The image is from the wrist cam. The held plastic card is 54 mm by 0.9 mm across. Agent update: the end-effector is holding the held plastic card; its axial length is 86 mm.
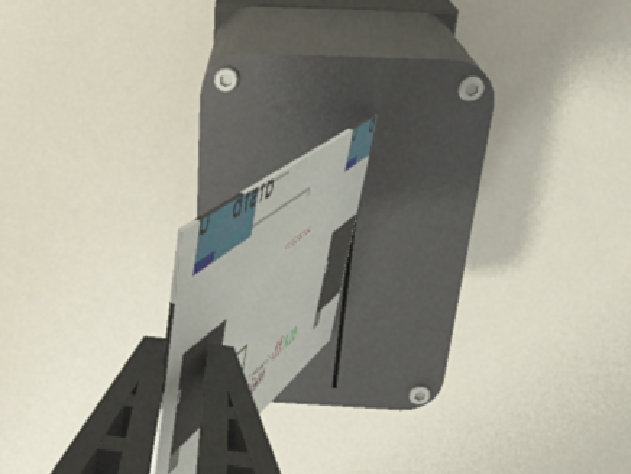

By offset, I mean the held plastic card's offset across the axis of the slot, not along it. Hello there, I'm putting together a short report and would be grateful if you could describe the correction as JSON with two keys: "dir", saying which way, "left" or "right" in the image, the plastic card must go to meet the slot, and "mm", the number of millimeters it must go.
{"dir": "left", "mm": 3.1}

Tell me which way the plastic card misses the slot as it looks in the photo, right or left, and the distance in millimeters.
Right, 3.1 millimeters

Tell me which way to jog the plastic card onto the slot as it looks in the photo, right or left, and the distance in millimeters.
Left, 3.1 millimeters

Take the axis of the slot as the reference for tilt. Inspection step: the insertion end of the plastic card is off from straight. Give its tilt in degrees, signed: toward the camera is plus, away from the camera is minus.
-8.9°

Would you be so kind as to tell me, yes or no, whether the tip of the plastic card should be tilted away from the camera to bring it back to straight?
No

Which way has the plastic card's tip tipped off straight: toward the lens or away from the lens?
Away from the lens, by 8.9°.

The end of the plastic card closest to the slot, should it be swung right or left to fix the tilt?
It should be swung left.

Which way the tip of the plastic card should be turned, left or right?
It should be turned to the left.

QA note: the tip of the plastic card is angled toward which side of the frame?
Right

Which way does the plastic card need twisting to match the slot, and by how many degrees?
Counterclockwise, 5.0°

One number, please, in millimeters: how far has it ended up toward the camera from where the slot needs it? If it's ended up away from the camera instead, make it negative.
+15.1 mm

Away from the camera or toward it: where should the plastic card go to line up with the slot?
Away from it

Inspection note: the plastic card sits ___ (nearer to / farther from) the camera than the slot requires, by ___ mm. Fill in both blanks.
Nearer to, 15.1 mm
